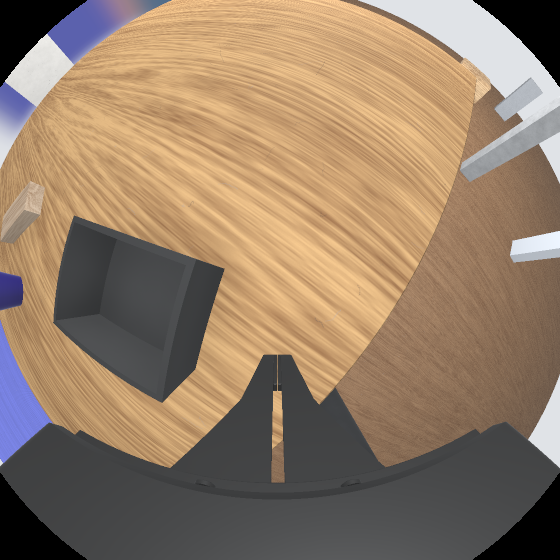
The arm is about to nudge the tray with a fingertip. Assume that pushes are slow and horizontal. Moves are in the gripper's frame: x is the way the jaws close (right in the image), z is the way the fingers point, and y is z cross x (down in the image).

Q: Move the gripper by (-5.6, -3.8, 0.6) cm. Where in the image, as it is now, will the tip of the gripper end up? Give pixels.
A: (193, 297)

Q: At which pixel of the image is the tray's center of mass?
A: (132, 297)

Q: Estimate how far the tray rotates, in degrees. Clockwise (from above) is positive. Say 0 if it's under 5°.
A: -7

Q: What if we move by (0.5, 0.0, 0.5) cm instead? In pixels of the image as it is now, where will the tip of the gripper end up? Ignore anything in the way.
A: (284, 353)

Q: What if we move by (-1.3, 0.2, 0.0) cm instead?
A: (257, 359)

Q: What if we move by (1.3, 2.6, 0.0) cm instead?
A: (295, 388)

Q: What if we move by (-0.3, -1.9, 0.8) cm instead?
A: (272, 326)

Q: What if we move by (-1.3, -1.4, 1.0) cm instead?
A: (258, 331)

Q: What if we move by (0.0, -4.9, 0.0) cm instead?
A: (277, 282)
